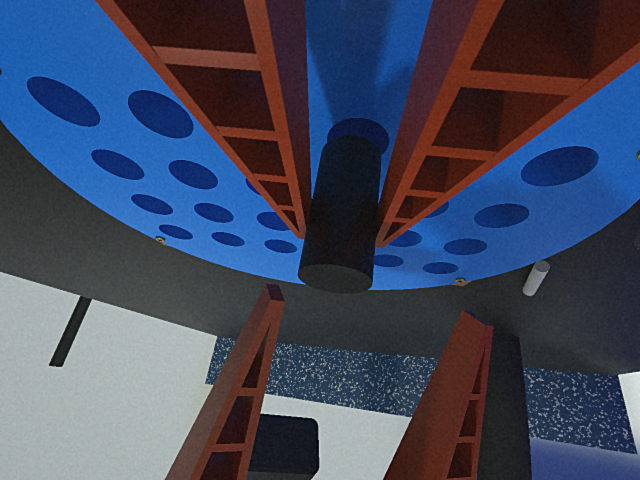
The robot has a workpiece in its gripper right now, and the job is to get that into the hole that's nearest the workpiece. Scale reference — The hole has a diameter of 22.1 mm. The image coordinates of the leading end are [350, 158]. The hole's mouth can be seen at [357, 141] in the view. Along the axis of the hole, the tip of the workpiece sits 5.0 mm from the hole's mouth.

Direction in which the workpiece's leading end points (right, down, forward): [0.15, -0.87, 0.47]
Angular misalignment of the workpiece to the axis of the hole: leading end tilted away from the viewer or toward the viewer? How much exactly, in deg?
4 degrees away
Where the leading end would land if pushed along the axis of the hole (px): [352, 147]
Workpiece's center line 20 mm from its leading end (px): [344, 204]
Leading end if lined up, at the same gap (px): [356, 152]
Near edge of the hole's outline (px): [360, 117]
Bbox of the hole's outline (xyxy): [326, 117, 389, 162]
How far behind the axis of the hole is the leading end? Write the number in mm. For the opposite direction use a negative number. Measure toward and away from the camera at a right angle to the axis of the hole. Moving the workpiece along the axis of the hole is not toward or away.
3.3
